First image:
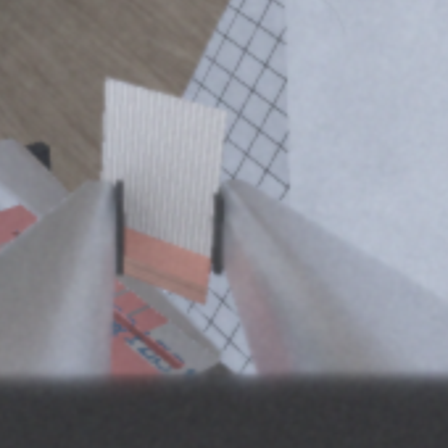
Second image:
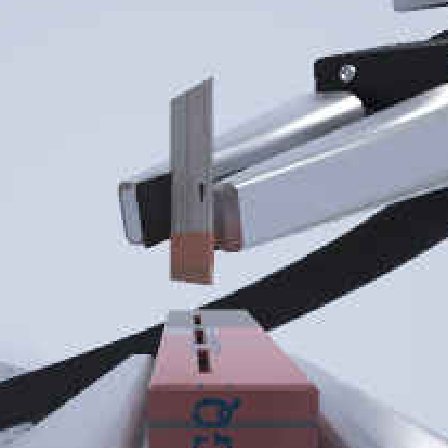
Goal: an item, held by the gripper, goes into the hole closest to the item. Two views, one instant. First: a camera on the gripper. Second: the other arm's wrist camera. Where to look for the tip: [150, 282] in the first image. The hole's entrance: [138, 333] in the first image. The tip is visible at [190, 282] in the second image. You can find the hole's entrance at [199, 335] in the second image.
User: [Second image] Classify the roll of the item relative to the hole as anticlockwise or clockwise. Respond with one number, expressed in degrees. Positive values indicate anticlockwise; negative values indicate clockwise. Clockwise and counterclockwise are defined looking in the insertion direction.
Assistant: 20

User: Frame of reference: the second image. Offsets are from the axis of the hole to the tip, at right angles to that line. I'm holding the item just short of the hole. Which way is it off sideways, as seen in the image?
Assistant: Left.

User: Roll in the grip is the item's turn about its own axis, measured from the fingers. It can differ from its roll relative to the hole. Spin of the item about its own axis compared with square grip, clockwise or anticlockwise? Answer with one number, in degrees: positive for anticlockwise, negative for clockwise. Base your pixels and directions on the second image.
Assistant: -31

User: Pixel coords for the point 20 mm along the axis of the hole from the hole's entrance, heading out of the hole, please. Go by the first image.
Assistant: [145, 242]

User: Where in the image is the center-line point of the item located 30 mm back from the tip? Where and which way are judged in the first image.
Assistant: [162, 135]

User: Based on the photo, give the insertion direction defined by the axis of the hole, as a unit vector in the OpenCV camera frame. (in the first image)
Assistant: [-0.06, 0.89, 0.45]

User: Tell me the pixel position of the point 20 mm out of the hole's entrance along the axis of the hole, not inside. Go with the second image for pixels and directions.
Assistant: [200, 235]

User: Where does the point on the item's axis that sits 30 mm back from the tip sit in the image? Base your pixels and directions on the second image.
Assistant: [190, 128]

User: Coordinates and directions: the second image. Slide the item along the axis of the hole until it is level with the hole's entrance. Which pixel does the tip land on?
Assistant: [190, 335]

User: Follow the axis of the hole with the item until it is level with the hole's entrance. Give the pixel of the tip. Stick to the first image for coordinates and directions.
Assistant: [147, 329]
